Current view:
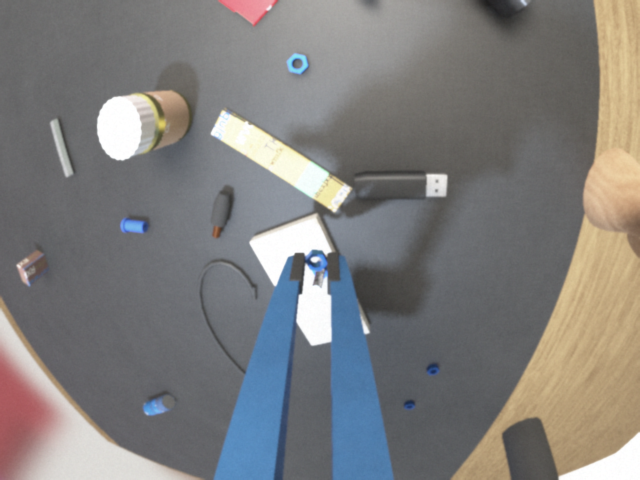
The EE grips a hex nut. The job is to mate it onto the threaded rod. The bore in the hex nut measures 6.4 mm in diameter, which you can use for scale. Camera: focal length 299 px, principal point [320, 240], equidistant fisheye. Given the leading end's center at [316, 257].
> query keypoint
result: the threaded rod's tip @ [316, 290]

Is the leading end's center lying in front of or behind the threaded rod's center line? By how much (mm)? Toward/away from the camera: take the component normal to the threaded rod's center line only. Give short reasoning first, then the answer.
Leading end at [316, 257], threaded rod at [316, 290]
Gap along the axis ≈ 3.1 mm
Pushed straight on, it lands at [317, 254]
Its miss has a component of 35.2 px toward the viewer
Scale that way ≈ 1.55 px/mm
Offset = 35.2 / 1.55 = 22.7 mm
Final answer: 22.7 mm in front
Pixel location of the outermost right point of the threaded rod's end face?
[321, 291]
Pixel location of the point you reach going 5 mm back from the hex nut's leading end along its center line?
[316, 262]
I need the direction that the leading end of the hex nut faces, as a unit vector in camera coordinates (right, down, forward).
[0.02, -0.50, 0.87]
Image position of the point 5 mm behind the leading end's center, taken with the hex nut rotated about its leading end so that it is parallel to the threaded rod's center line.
[314, 262]
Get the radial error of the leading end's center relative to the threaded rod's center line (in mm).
23.0
